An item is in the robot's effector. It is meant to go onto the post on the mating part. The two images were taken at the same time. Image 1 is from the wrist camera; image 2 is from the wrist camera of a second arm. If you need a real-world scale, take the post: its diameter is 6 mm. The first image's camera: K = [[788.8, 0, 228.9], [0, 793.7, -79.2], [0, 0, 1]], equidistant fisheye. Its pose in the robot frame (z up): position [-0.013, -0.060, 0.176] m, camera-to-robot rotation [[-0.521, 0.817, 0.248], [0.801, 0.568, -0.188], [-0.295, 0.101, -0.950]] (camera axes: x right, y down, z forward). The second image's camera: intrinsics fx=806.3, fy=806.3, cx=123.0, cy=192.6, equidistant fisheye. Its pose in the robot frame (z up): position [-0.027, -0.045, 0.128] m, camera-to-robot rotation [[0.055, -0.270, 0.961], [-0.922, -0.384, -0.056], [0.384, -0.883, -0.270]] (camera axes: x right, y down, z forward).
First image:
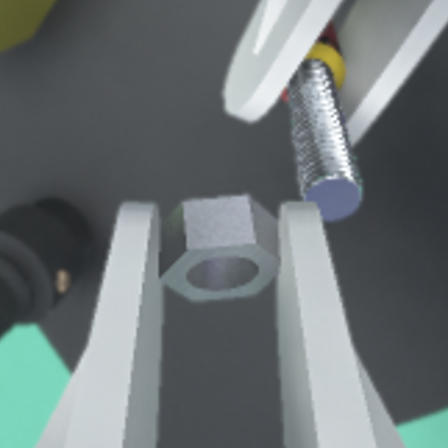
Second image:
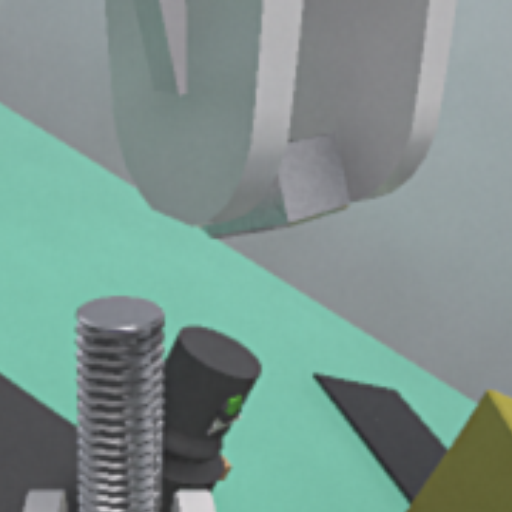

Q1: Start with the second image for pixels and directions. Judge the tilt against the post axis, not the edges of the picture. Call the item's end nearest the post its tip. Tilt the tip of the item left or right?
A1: Left

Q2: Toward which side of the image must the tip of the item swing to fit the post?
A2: Left

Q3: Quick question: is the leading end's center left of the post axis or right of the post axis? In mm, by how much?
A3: 10.1 mm right

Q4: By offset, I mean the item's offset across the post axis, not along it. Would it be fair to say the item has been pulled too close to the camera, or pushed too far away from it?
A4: pushed

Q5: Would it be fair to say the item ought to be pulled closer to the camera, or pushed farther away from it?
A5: pulled

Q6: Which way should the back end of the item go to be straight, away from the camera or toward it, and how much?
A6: Toward the camera, 10 degrees.

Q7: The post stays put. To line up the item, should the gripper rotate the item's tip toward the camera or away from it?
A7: Rotate the tip 10° away from the camera.
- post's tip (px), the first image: (332, 199)
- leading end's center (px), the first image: (216, 224)
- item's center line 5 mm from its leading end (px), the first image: (222, 273)
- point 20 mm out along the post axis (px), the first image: (362, 362)
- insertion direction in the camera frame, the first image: [-0.01, -0.34, 0.94]
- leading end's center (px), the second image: (274, 221)
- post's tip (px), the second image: (120, 310)
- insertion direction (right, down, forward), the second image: [0.00, 0.97, 0.23]
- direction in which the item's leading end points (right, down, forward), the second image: [0.22, 0.98, 0.03]
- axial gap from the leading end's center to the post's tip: 5.0 mm
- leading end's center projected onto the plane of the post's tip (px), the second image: (270, 289)
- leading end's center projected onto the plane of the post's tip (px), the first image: (216, 190)
